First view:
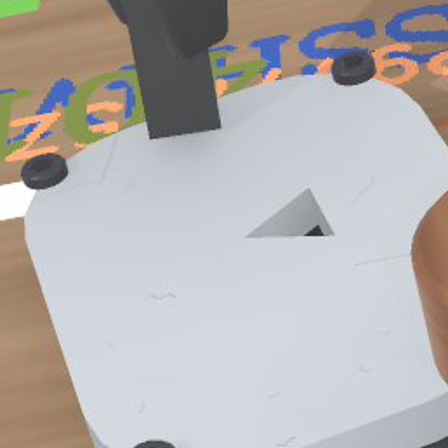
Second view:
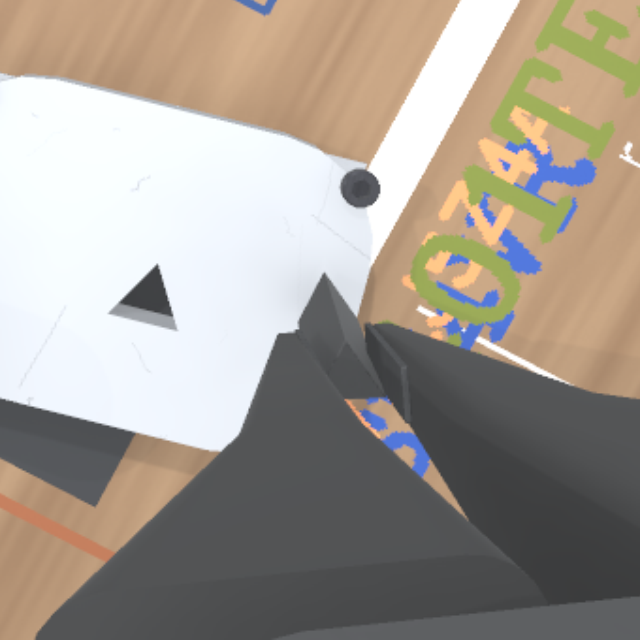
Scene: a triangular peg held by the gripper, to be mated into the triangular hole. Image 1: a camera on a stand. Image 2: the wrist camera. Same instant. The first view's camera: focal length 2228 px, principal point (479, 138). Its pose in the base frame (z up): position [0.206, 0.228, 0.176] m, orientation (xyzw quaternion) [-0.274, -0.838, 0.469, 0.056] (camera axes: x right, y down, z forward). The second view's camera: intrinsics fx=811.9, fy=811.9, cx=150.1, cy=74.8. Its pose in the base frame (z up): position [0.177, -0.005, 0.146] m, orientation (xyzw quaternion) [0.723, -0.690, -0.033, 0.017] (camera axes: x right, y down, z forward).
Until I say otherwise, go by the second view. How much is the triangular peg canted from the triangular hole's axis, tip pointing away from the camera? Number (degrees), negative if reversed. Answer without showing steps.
-2
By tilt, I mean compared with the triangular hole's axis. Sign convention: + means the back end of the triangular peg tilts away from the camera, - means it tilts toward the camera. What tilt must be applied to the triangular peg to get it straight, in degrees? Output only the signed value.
-2
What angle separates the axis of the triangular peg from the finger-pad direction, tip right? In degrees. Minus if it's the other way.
7
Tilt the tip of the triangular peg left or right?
Left
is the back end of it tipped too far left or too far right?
left
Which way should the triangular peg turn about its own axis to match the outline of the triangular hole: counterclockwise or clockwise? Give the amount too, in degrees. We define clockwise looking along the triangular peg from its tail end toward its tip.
19° clockwise
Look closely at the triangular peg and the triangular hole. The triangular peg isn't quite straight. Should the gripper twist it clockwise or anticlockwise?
clockwise
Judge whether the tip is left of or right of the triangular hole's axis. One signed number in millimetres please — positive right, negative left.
30
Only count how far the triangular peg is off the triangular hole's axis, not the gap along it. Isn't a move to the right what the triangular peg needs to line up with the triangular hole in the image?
No
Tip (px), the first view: (184, 123)
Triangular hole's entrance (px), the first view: (295, 219)
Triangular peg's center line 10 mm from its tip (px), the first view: (174, 65)
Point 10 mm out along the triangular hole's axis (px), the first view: (279, 158)
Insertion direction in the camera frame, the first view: [0.16, 0.82, 0.55]
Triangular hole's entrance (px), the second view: (147, 302)
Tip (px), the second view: (326, 303)
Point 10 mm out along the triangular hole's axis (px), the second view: (146, 324)
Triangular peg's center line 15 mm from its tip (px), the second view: (337, 343)
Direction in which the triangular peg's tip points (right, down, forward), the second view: [0.10, -0.13, 0.99]
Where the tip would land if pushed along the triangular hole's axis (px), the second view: (324, 300)
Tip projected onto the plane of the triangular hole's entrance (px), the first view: (187, 131)
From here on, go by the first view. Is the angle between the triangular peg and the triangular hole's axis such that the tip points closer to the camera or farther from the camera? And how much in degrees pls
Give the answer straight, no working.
3° farther
